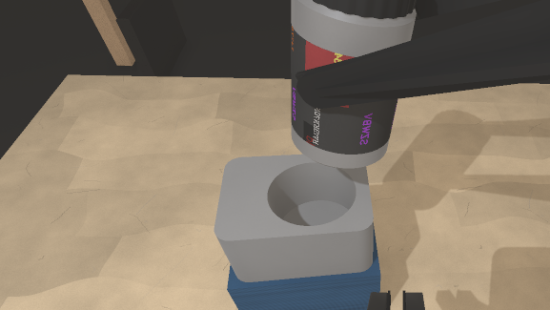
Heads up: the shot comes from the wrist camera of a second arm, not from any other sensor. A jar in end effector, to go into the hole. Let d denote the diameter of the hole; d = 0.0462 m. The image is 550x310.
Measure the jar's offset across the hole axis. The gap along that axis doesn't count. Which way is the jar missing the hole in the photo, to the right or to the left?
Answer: It's missing it to the right.

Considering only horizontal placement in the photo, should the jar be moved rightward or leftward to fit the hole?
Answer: It should be moved leftward.

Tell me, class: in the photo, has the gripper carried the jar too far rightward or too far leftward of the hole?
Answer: It has carried it too far rightward.

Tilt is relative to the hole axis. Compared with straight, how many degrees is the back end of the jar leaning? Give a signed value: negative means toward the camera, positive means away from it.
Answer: +3°

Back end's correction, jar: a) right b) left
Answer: b
